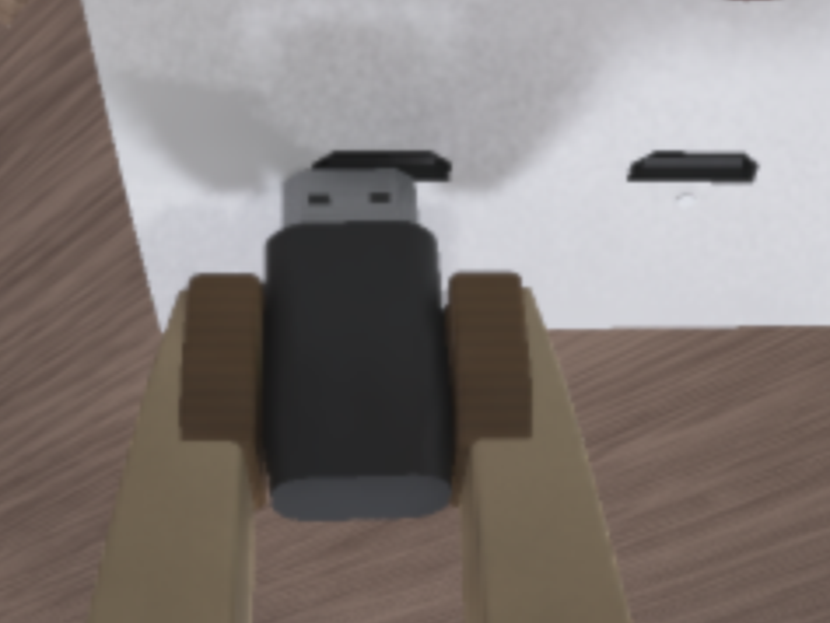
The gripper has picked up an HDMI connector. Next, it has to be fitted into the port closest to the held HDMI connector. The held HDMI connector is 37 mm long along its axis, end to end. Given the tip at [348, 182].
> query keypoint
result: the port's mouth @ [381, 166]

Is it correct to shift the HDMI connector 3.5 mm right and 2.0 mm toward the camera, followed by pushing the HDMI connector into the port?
Yes. It's already straight, so go ahead.
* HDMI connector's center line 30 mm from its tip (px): [358, 432]
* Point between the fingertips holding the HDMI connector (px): [355, 312]
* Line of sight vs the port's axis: 48 degrees
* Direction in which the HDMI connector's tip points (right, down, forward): [-0.05, -0.82, 0.57]
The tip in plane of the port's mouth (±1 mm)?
Yes
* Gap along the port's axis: 0.3 mm
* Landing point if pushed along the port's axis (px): [348, 179]
